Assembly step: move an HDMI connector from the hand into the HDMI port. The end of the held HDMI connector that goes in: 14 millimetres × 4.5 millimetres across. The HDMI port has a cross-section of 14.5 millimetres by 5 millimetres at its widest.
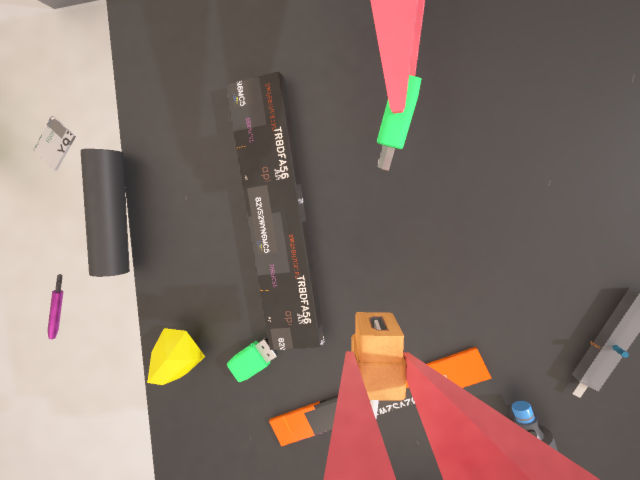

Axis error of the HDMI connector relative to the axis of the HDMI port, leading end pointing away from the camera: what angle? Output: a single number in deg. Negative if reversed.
+11

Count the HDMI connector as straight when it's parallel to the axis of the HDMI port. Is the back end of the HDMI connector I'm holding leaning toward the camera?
Yes.

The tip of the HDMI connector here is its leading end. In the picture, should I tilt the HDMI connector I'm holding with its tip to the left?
No

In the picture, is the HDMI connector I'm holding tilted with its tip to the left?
Yes

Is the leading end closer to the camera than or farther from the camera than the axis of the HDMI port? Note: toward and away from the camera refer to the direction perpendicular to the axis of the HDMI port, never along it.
farther

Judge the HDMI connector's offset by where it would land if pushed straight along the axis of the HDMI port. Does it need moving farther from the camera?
No.
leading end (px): [382, 167]
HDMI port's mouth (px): [377, 323]
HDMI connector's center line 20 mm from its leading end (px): [397, 116]
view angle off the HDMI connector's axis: 84 deg
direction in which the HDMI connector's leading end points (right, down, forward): [-0.23, 0.92, 0.33]
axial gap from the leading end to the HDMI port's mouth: 61.3 mm
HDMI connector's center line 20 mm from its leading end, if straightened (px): [384, 116]
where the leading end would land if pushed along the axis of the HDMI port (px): [377, 315]
